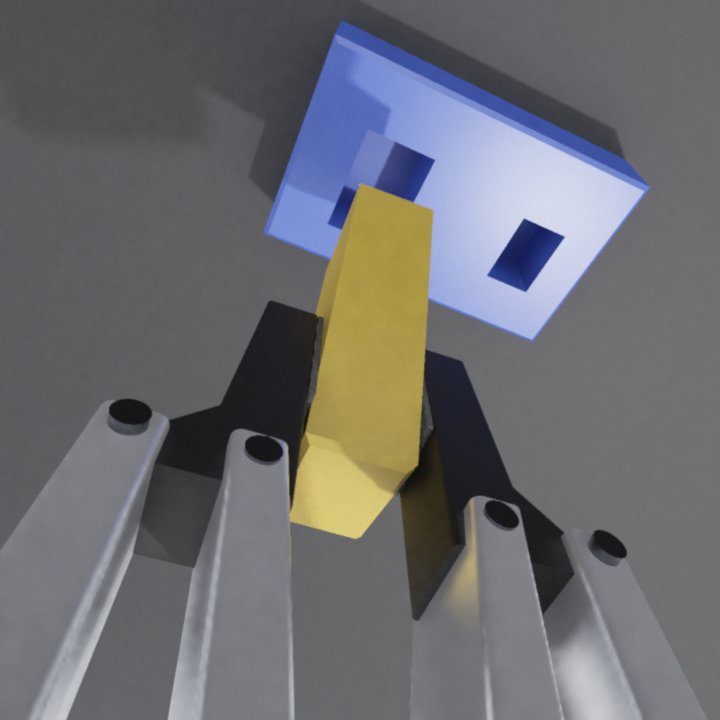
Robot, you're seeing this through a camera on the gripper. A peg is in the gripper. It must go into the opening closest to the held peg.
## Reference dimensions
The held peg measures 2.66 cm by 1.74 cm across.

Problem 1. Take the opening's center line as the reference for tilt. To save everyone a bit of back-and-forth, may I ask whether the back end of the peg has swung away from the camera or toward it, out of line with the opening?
Away

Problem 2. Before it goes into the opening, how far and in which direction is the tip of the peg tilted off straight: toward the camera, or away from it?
10° toward the camera

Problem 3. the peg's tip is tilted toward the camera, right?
yes

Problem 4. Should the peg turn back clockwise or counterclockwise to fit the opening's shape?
clockwise

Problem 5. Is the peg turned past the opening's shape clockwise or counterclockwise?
counterclockwise

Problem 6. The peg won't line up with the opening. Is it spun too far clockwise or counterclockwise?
It's spun 4° too far counterclockwise.

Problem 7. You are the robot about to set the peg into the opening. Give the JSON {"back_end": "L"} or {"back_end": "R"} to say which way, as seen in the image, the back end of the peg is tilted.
{"back_end": "L"}

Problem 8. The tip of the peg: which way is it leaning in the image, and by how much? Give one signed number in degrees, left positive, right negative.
-4°

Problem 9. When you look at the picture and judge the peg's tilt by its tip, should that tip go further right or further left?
The tip should go further left.

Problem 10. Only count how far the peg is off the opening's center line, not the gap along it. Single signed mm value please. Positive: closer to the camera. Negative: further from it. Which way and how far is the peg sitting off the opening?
-0.6

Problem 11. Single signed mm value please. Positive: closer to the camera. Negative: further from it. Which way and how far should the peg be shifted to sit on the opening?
0.6
